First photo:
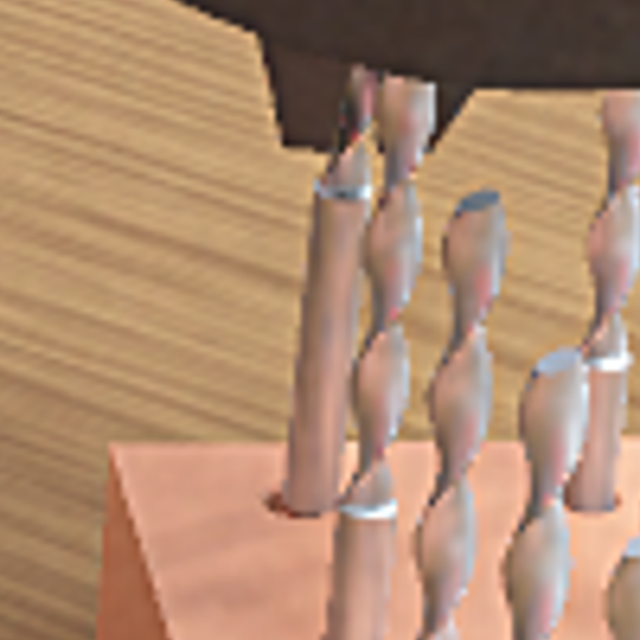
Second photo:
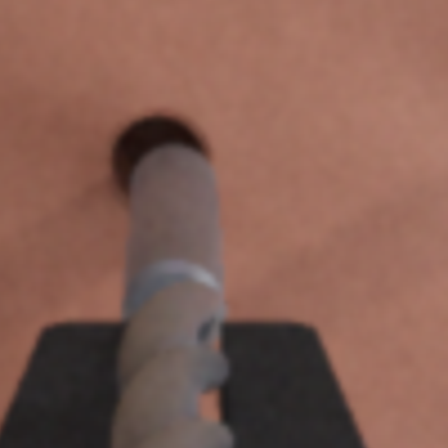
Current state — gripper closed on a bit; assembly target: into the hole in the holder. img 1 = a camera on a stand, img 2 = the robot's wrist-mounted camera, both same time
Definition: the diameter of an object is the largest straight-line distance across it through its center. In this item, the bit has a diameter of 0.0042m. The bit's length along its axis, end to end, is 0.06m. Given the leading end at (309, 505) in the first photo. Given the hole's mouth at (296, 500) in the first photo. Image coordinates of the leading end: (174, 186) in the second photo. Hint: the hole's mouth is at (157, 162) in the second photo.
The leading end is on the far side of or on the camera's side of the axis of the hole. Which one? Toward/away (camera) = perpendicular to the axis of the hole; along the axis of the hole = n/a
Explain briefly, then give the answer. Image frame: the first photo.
Leading end at (309, 505), hole at (296, 500)
Gap along the axis ≈ 0.3 mm
Pushed straight in, it lands at (309, 508)
Its miss has a component of 6.5 px towards the camera
Scale that way ≈ 6.54 px/mm
Offset = 6.5 / 6.54 = 1.0 mm
Answer: camera's side
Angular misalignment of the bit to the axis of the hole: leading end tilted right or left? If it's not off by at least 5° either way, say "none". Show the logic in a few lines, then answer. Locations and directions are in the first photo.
Leading end at (309, 505)
30 mm back along its center line: (347, 146)
If it were straight, that would be at (342, 132)
The difference has a component of 6.3 px right
At about 14.23 px/mm, that's 6.3 / 14.23 = 0.4 mm
Its rear end leans asin(0.4 / 30) = 1° that way, so its leading end points left
Answer: none
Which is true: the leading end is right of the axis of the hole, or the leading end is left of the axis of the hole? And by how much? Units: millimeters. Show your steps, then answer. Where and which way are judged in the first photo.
Leading end at (309, 505), hole at (296, 500)
Gap along the axis ≈ 0.3 mm
Pushed straight in, it lands at (309, 508)
Its miss has a component of 13.2 px right
Scale that way ≈ 13.73 px/mm
Offset = 13.2 / 13.73 = 1.0 mm
Answer: right, 1.0 mm
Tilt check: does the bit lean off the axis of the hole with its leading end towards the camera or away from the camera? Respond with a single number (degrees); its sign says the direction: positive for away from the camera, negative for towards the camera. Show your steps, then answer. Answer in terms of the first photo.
If it were straight, the bit would be seen about 62° from end-on
It's seen about 58° from end-on
Its rear end leans 62 - 58 = 4° towards the camera, so its leading end points away from the camera
Answer: +4
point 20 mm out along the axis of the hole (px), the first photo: (318, 255)
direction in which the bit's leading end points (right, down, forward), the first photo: [-0.05, 0.89, 0.46]
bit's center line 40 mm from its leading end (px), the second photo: (172, 394)
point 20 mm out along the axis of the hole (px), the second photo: (152, 215)
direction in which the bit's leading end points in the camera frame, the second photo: [0.00, -0.16, 0.99]
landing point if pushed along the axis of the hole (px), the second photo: (174, 186)
